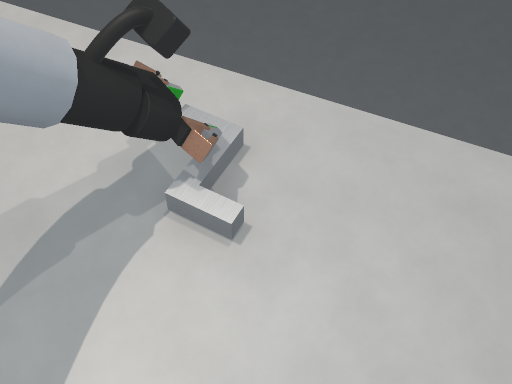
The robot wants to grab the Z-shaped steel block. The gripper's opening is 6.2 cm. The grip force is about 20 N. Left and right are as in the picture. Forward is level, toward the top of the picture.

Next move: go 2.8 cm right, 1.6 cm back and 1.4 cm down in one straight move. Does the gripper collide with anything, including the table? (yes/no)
yes
